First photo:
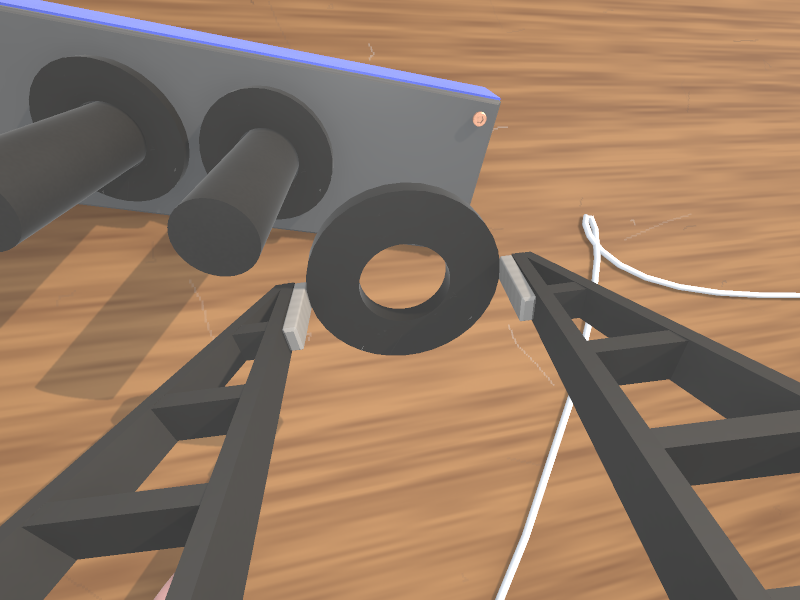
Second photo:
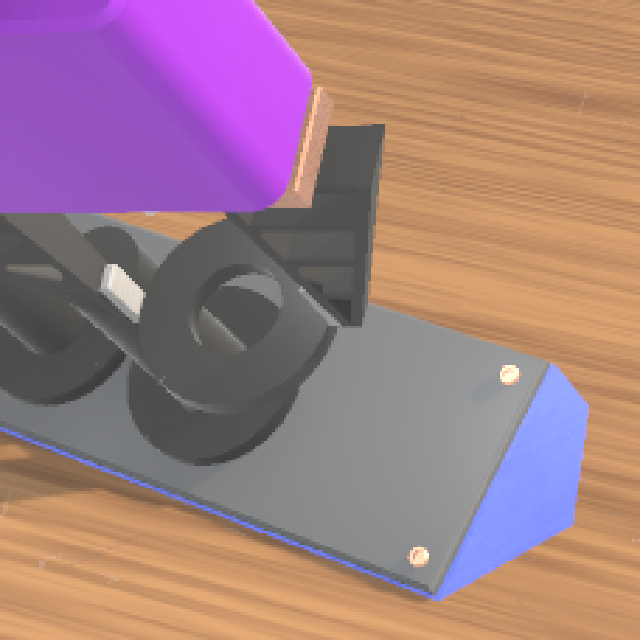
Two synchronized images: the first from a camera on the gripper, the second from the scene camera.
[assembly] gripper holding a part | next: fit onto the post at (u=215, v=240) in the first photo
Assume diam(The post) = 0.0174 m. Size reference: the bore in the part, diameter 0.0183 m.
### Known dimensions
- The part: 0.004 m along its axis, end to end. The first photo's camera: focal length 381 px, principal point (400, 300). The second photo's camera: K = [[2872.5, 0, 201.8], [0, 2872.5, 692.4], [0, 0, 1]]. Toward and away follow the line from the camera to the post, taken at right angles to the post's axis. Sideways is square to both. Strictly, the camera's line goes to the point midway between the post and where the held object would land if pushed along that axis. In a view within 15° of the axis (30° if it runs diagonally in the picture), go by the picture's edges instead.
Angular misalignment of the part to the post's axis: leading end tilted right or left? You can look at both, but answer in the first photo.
left

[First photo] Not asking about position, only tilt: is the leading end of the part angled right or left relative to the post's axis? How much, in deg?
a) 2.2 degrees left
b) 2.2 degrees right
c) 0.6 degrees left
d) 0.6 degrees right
a

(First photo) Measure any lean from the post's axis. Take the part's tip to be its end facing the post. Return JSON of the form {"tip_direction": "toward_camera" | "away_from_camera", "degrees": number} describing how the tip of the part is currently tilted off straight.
{"tip_direction": "away_from_camera", "degrees": 2.6}
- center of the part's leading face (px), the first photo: (402, 273)
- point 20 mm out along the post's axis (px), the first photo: (174, 301)
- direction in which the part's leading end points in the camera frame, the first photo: [-0.12, -0.58, 0.81]
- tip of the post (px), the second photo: (98, 267)
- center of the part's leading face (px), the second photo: (243, 318)
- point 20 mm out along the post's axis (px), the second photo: (48, 221)
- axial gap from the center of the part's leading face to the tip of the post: 3.0 mm
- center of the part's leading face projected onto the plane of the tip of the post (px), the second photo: (250, 325)
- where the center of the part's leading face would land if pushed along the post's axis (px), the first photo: (401, 265)

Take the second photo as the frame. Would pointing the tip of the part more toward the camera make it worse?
No
